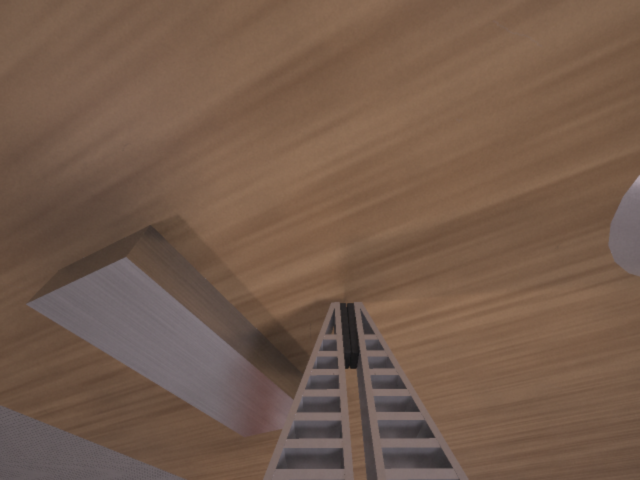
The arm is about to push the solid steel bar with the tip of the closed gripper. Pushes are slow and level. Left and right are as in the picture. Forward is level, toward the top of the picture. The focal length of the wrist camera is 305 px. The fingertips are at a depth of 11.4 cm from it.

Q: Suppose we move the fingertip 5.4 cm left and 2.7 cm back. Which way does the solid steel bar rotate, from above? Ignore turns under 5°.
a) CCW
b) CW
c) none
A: c
